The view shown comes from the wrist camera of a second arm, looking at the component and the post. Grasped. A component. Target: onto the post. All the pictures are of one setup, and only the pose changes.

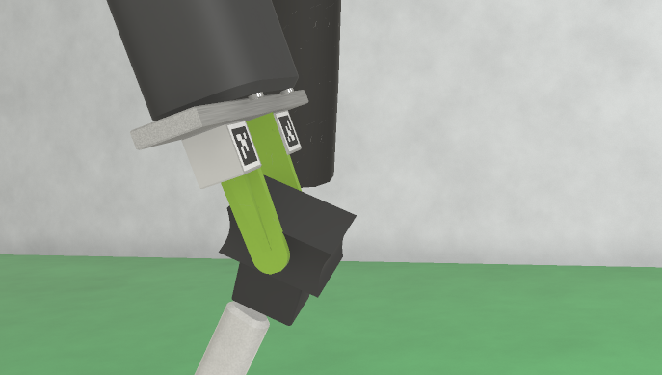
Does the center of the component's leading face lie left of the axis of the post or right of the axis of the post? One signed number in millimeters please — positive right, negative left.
5.1
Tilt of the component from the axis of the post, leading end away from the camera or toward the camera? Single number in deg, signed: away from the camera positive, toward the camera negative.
21
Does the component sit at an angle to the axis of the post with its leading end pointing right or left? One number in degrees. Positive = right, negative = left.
8
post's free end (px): [250, 310]

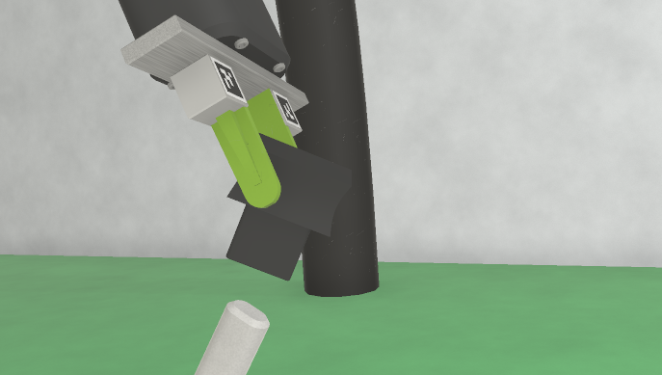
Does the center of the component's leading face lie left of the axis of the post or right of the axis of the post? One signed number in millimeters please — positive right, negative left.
-4.5
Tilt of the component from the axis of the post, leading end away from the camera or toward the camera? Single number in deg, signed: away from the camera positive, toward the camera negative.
-1
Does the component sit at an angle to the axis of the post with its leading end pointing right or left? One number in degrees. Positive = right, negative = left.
3
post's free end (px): [250, 310]

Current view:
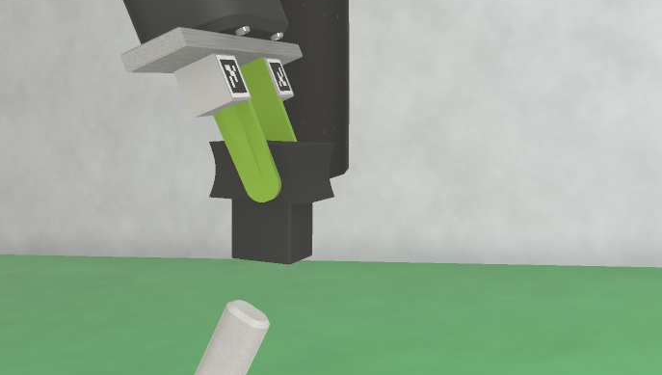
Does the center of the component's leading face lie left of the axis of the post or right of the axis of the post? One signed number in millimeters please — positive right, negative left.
-1.1
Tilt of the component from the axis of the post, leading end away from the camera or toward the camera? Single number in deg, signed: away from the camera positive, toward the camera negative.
-9
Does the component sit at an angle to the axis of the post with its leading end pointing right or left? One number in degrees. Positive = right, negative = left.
24
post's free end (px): [250, 310]

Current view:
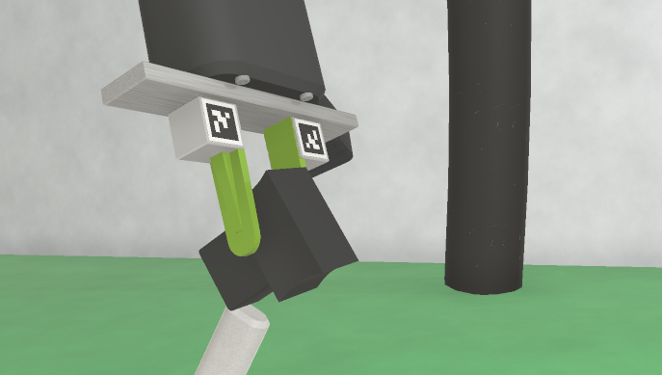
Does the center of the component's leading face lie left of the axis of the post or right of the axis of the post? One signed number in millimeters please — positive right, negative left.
-12.5
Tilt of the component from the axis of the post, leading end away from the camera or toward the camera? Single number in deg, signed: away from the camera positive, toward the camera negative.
16
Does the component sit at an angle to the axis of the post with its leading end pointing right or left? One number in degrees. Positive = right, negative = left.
-25
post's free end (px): [250, 310]

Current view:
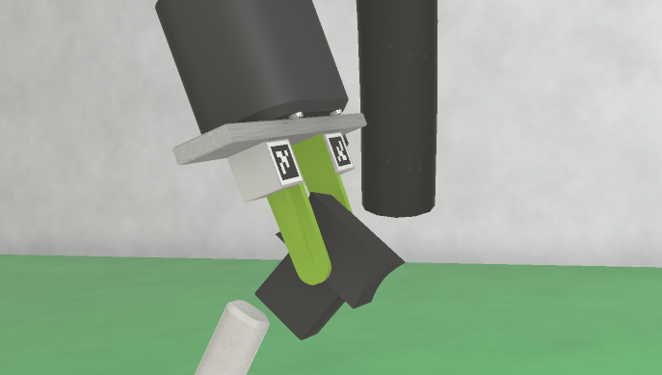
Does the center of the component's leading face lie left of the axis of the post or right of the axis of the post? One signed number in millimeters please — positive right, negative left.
13.0
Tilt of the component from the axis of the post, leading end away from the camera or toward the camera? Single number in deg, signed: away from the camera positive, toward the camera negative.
-6
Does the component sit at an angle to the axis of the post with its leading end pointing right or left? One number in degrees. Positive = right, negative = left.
-14
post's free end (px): [250, 310]

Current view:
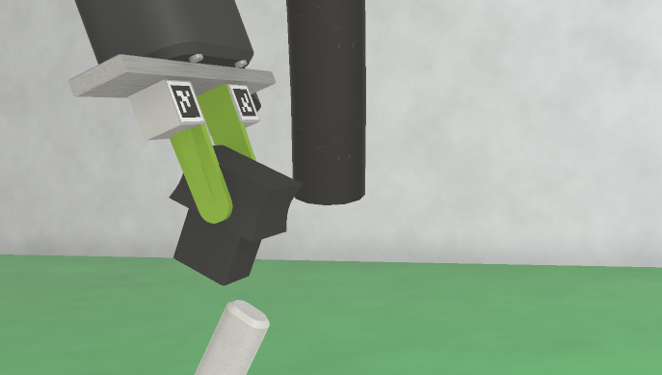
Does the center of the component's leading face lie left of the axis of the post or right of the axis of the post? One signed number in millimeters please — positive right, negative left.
-20.6
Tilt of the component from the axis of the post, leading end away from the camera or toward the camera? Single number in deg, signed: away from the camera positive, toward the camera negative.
0
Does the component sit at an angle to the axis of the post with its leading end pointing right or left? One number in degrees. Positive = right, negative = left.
5
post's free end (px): [250, 310]

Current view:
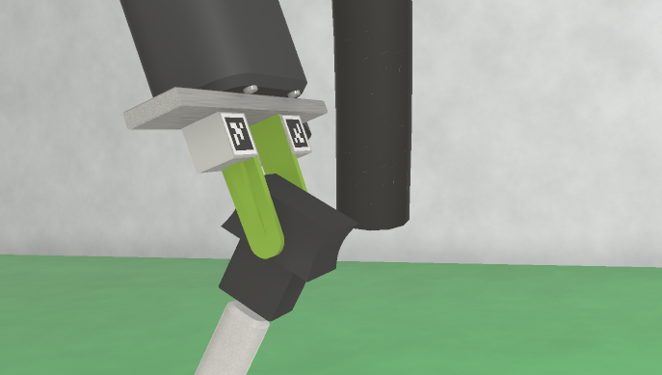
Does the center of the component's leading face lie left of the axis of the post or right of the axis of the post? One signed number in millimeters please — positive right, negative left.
0.0
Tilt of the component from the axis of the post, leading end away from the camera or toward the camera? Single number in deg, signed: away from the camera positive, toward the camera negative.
0
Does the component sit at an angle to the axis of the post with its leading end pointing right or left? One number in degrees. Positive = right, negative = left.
0
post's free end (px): [250, 310]
